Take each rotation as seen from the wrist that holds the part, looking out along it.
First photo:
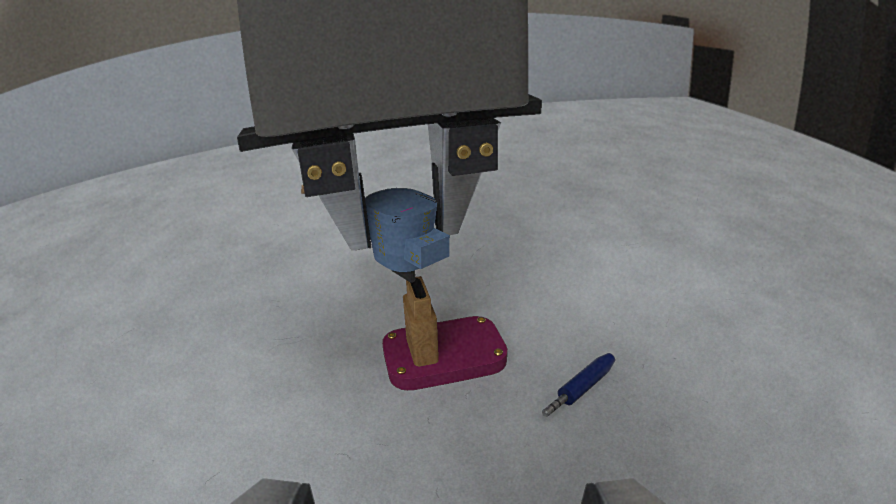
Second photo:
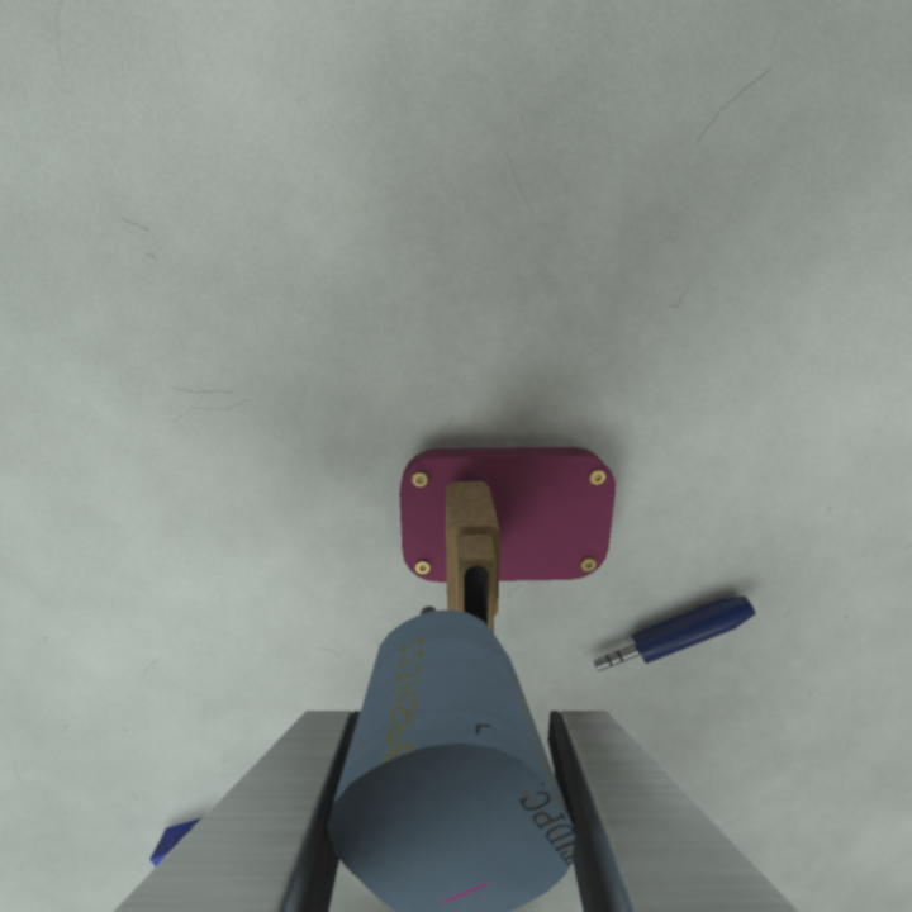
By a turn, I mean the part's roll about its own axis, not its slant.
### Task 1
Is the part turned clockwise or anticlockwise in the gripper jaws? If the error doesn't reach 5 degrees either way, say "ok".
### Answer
anticlockwise
